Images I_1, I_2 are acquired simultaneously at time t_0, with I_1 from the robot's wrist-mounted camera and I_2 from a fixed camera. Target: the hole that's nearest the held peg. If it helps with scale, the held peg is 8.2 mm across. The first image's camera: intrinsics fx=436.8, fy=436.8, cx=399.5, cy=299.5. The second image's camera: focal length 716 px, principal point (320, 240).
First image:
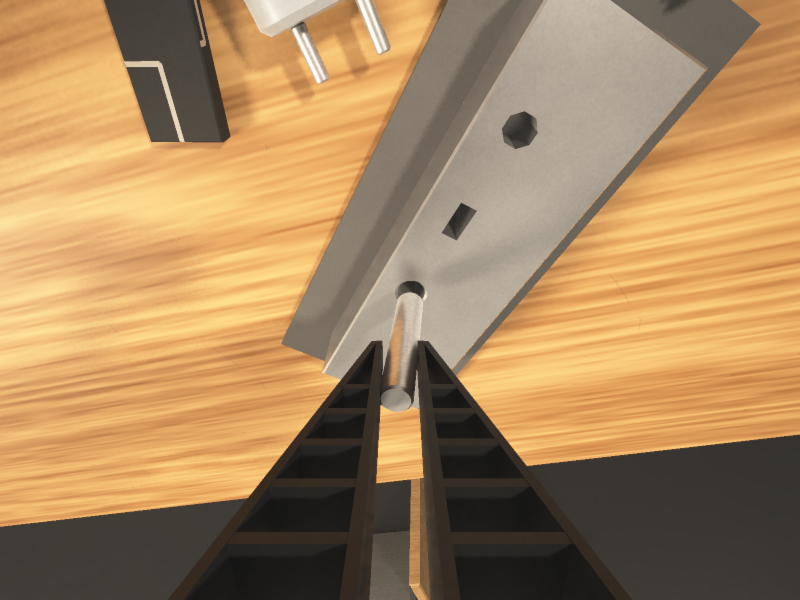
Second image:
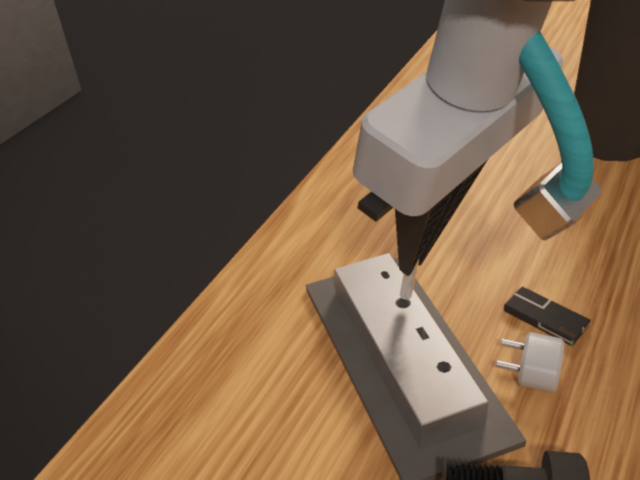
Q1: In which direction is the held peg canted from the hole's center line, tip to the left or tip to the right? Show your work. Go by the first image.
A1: Tip at (410, 302)
30 mm back along its center line: (401, 361)
If it were straight, that would be at (407, 371)
The difference has a component of 6.7 px to the left
At about 3.88 px/mm, that's 6.7 / 3.88 = 1.7 mm
Its rear end leans asin(1.7 / 30) = 3° that way, so its tip points to the right
Answer: right
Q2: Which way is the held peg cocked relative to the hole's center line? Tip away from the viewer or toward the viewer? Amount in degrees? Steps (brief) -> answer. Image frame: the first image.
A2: If it were straight, the held peg would be seen about 36° from end-on
It's seen about 31° from end-on
Its rear end leans 36 - 31 = 5° toward the viewer, so its tip points away from the viewer
Answer: away, 5°
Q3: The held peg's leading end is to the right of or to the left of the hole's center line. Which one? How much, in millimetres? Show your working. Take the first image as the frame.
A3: Tip at (410, 302), hole at (411, 293)
Gap along the axis ≈ 7.7 mm
Pushed straight in, it lands at (410, 289)
Its miss has a component of 0.7 px to the left
Scale that way ≈ 3.02 px/mm
Offset = 0.7 / 3.02 = 0.2 mm
Answer: left, 0.2 mm
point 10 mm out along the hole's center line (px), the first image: (410, 311)
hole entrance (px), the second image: (403, 302)
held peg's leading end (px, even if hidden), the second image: (405, 295)
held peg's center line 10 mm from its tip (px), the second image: (407, 285)
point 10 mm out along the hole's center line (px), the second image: (403, 292)
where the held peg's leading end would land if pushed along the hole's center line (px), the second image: (405, 303)
